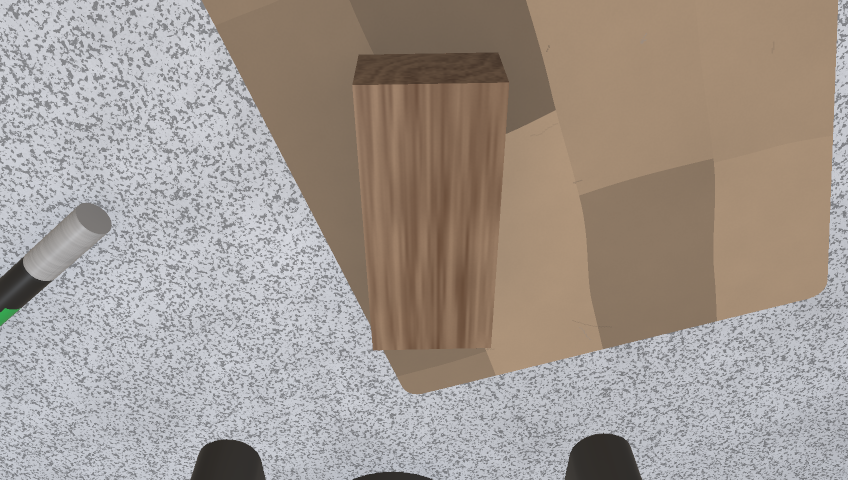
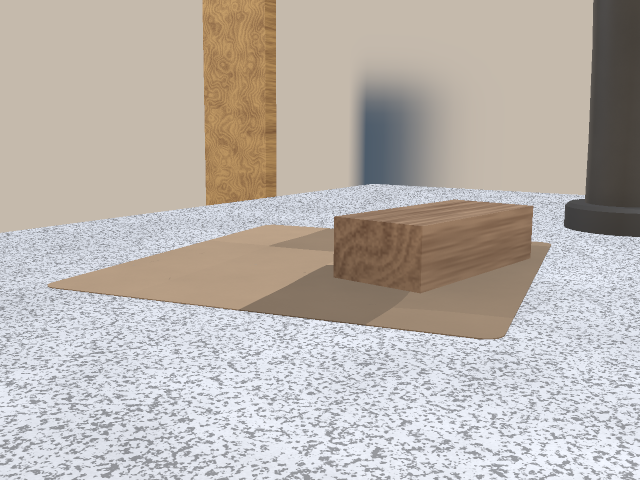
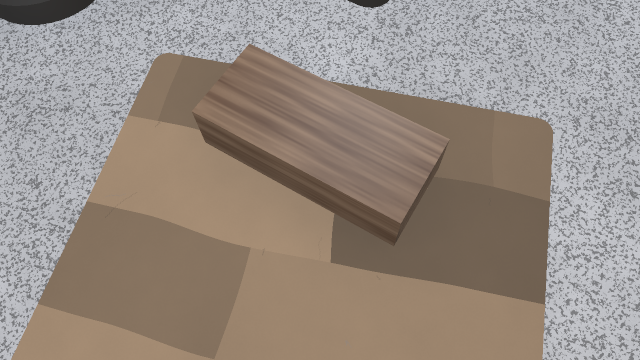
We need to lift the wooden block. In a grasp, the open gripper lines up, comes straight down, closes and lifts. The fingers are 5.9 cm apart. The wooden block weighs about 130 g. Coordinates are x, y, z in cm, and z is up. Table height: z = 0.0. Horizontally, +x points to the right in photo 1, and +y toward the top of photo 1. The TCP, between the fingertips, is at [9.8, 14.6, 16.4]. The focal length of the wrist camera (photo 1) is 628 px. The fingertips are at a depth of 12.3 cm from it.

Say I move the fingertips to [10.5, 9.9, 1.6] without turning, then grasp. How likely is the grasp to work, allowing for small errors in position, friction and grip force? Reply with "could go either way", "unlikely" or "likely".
likely
